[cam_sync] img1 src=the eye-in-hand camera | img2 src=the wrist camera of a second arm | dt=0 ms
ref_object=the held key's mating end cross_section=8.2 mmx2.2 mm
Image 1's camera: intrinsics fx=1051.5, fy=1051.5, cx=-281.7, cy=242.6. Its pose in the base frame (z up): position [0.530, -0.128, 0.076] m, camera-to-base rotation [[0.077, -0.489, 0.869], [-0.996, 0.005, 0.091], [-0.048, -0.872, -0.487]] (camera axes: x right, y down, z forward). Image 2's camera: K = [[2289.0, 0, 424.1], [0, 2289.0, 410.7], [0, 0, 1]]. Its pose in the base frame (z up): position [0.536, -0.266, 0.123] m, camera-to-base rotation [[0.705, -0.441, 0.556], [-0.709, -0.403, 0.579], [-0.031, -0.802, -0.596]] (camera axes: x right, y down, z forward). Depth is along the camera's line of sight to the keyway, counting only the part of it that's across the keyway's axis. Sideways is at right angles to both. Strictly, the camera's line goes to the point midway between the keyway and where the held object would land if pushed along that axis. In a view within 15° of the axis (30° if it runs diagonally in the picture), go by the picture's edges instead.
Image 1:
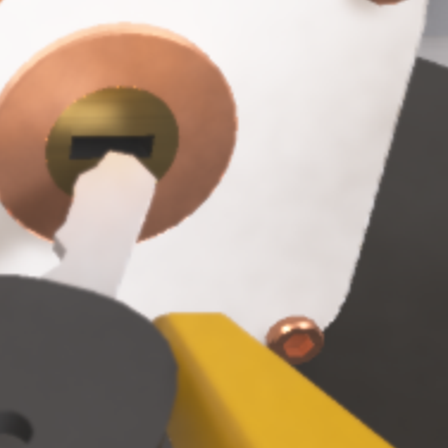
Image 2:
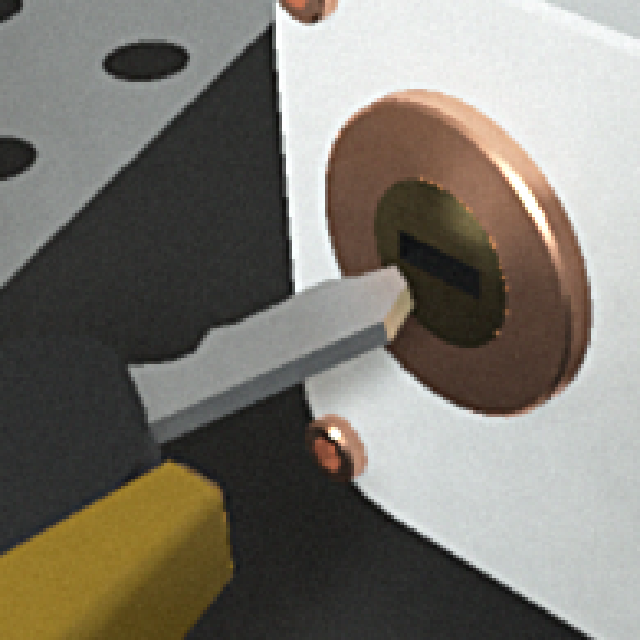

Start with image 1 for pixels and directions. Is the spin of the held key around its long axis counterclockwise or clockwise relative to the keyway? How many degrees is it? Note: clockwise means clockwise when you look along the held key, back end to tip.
1° counterclockwise
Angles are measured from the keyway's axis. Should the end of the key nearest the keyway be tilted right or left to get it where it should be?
left
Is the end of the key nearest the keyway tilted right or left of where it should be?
right
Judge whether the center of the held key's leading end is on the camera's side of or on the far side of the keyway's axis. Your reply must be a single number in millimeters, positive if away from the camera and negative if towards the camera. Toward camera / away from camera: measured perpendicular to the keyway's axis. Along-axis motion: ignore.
0
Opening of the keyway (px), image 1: (111, 147)
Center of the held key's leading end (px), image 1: (120, 162)
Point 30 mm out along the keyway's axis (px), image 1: (199, 291)
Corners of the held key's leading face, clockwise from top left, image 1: (109, 151), (133, 156), (130, 172), (107, 167)
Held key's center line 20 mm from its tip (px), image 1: (70, 285)
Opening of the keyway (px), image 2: (439, 264)
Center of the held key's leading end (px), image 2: (404, 285)
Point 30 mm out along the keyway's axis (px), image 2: (137, 439)
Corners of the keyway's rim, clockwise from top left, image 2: (398, 228), (480, 270), (481, 300), (399, 258)
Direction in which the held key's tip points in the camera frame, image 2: [0.91, -0.40, 0.11]
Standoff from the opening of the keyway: 4 mm
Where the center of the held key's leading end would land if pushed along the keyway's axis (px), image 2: (439, 264)
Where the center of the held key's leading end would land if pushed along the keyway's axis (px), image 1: (111, 147)
